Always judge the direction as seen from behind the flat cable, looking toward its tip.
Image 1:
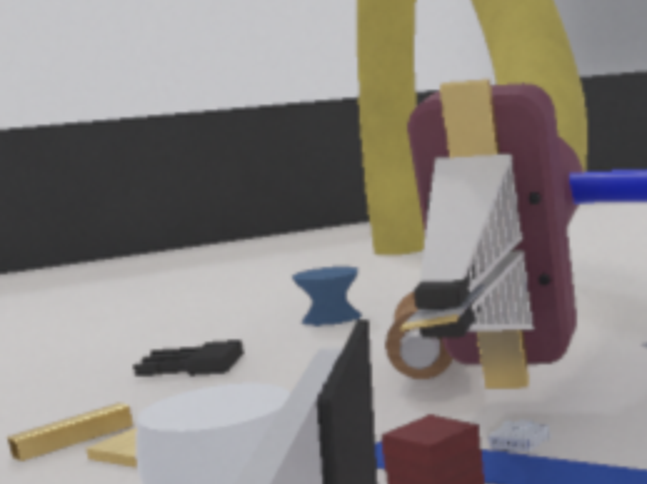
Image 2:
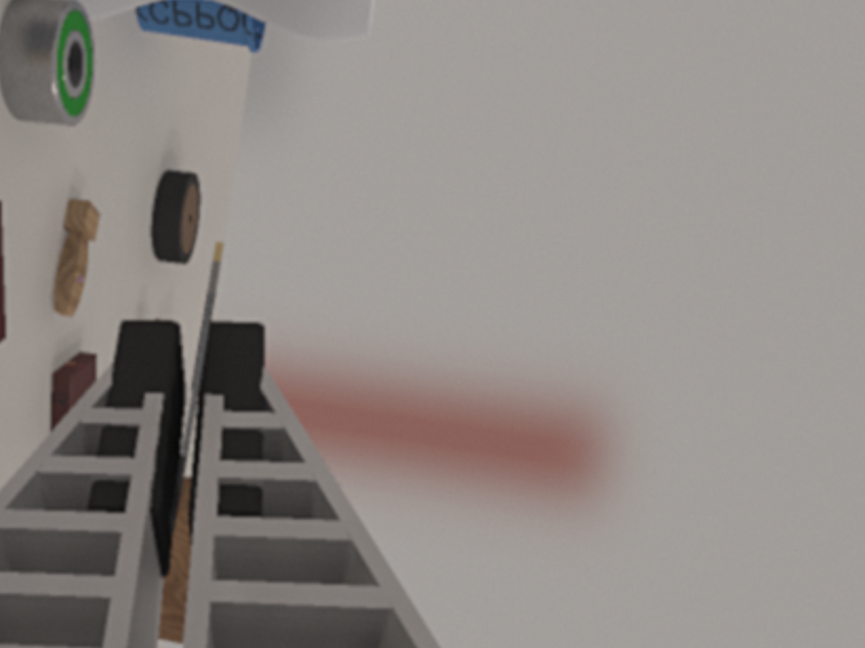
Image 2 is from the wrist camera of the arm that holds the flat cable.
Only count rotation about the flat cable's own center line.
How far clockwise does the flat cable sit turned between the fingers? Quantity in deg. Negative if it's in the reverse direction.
+9
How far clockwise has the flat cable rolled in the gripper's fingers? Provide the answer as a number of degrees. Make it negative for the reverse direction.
+9
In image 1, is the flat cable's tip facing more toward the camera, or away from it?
toward
